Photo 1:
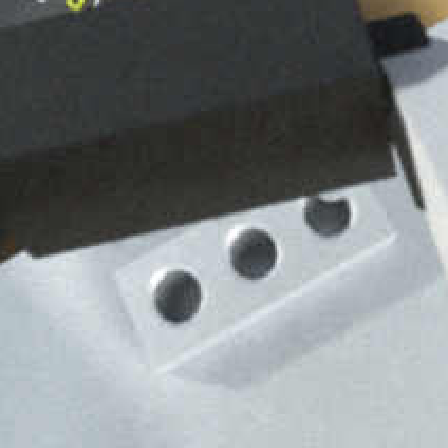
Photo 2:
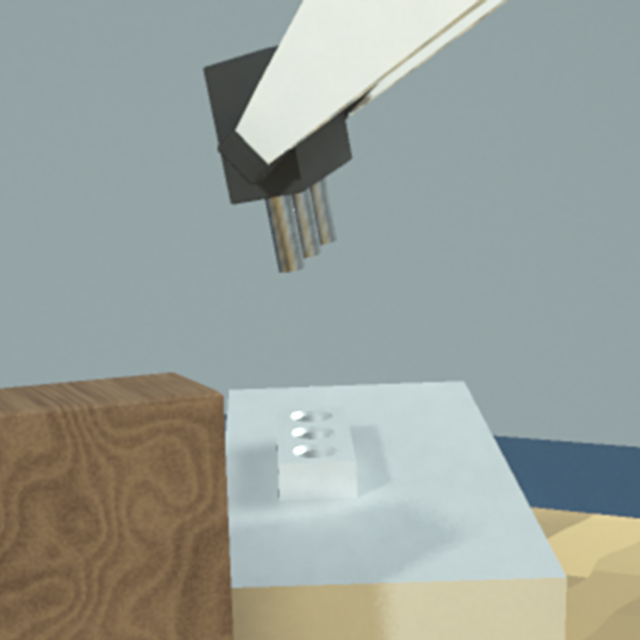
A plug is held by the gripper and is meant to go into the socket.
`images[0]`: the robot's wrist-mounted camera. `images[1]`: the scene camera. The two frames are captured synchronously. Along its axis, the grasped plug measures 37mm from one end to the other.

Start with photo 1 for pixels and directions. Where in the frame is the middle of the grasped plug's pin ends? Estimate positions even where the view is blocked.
(227, 203)

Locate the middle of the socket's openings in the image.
(252, 252)

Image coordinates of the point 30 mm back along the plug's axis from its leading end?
(167, 87)

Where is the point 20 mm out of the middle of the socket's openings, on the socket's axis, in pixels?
(237, 226)

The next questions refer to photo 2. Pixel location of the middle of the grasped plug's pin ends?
(309, 255)

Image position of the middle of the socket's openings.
(313, 433)

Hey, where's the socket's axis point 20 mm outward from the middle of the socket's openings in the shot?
(311, 328)

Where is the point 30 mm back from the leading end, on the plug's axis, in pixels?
(277, 87)

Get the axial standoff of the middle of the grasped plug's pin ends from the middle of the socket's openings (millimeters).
33.4 mm

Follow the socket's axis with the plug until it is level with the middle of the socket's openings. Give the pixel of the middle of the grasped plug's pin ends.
(313, 432)

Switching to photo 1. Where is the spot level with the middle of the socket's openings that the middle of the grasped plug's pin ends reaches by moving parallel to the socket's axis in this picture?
(254, 251)

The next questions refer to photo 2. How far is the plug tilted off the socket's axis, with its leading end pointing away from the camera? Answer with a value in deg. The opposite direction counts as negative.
-0.3

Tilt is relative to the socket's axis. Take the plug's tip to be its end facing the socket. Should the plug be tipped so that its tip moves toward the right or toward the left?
Its tip should move toward the left.

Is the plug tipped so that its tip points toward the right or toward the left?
Its tip points toward the right.

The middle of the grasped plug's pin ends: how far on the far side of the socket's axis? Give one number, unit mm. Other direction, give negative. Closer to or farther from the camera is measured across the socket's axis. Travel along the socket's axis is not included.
0.3

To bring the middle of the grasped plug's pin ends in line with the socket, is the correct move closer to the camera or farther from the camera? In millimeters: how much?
Closer, 0.3 mm

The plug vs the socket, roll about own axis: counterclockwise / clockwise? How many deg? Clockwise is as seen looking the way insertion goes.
Clockwise, 16.2°

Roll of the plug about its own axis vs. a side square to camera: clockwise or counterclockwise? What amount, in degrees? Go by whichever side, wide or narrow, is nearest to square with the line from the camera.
Clockwise, 16.2°
